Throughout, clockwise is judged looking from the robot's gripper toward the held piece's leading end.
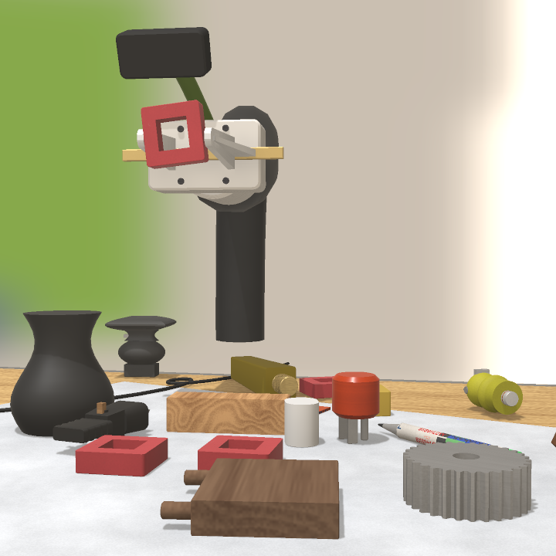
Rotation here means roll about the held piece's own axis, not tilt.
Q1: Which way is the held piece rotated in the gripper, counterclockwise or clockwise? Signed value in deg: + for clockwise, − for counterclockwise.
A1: 6
